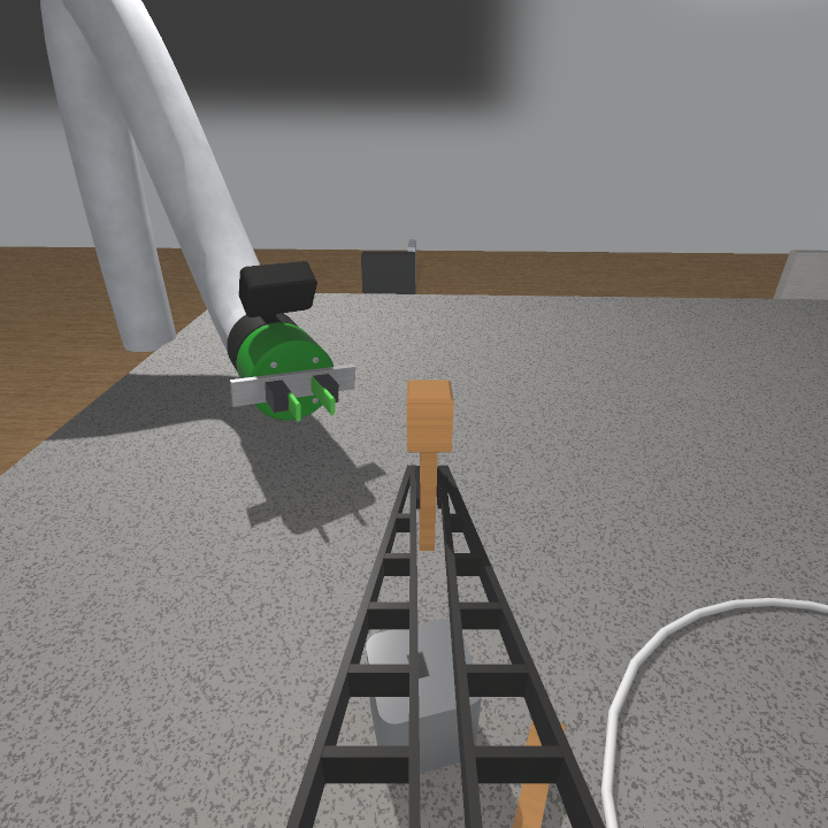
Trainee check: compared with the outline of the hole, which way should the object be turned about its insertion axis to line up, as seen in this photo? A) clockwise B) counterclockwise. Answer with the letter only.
B
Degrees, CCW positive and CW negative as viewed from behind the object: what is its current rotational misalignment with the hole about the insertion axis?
-14°
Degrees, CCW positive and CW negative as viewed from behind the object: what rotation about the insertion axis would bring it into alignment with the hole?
14°
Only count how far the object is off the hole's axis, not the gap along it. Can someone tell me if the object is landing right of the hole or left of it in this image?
It's landing right of it.
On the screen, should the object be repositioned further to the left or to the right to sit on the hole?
It should be repositioned further to the left.
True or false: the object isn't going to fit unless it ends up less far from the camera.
True
